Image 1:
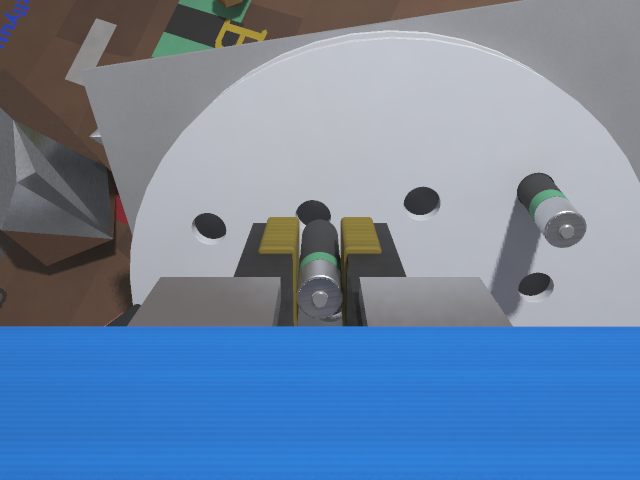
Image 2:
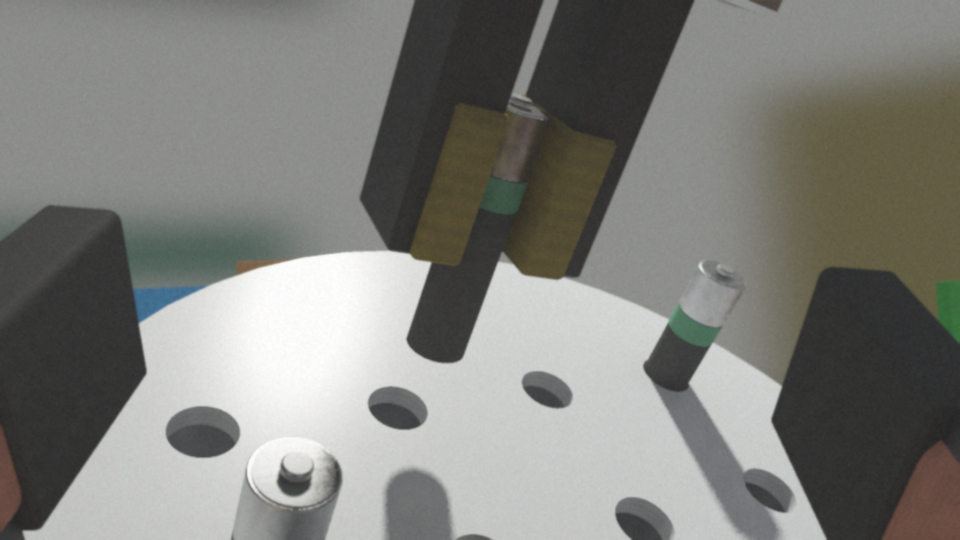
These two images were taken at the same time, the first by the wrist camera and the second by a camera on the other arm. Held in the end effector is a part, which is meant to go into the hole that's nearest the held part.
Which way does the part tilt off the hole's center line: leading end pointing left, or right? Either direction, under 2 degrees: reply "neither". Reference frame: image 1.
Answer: left
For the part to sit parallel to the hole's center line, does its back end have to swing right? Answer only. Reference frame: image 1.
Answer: no
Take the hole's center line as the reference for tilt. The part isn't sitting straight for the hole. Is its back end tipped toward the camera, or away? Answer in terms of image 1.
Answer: Toward
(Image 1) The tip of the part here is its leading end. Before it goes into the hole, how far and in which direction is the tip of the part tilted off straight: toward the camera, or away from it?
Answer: 8° away from the camera
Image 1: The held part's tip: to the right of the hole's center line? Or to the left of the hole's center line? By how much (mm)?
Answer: right, 3.0 mm
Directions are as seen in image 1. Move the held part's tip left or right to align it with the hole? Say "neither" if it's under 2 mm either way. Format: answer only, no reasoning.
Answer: left
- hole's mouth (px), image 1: [313, 216]
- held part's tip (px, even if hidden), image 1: [319, 236]
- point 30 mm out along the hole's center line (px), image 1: [305, 261]
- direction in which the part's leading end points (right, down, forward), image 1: [0.00, -0.32, 0.95]
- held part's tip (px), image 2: [434, 348]
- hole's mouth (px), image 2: [397, 407]
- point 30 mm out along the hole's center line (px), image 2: [443, 273]
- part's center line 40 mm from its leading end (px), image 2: [510, 130]
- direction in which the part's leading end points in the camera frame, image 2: [-0.31, 0.87, 0.38]
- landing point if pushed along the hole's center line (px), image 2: [413, 407]
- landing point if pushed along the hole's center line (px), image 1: [322, 216]
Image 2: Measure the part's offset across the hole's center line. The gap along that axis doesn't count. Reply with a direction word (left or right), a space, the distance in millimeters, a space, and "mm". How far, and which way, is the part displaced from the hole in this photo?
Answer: right 2.7 mm
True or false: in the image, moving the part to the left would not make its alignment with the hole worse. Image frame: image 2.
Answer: True
